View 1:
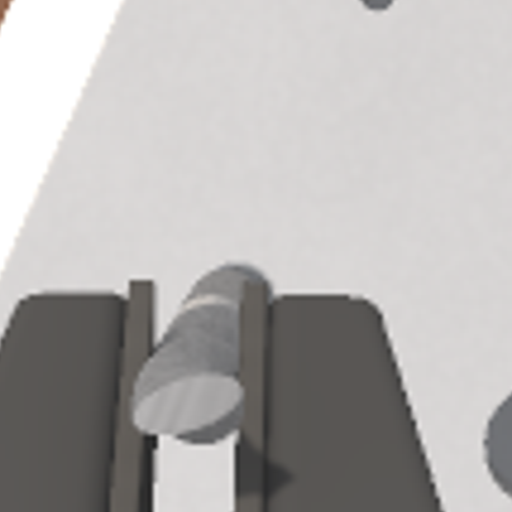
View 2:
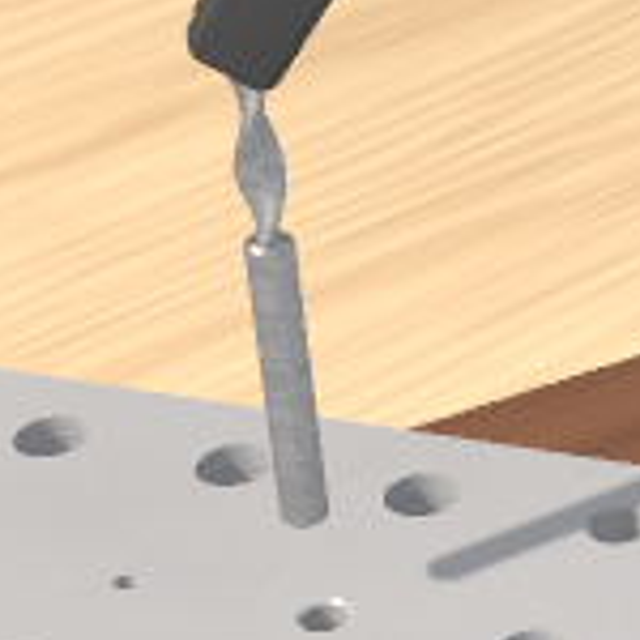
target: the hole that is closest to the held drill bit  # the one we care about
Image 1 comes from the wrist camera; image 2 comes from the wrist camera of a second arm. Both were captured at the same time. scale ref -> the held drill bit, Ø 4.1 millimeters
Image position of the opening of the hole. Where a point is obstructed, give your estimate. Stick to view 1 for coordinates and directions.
(238, 303)

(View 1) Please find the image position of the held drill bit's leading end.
(224, 306)

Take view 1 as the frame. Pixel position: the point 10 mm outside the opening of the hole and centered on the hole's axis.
(225, 307)

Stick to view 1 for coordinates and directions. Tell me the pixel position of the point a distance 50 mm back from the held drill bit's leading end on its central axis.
(195, 383)

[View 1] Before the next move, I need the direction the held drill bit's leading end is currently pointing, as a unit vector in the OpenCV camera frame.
[0.00, -0.02, 1.00]

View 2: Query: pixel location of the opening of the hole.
(324, 615)

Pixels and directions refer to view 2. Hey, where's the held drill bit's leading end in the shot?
(305, 517)

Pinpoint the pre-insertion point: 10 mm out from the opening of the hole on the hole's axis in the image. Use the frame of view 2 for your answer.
(307, 523)

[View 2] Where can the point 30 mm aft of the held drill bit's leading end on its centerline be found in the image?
(263, 201)

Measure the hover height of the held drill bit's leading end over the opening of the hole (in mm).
10.6 mm

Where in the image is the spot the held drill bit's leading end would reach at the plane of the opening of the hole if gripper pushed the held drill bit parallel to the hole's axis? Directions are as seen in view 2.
(323, 615)

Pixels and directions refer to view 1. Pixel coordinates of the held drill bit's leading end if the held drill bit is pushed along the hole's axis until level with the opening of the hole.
(238, 302)

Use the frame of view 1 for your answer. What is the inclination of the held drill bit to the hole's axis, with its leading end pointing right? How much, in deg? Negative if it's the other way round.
-3

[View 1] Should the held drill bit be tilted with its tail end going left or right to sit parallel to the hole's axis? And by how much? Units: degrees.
Left, 3°

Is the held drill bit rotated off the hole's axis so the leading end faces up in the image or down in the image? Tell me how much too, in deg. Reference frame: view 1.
Up, 2°

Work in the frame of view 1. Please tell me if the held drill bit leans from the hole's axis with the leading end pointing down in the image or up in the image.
Up

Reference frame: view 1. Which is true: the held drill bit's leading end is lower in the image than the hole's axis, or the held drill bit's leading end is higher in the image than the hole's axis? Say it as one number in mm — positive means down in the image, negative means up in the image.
-0.1
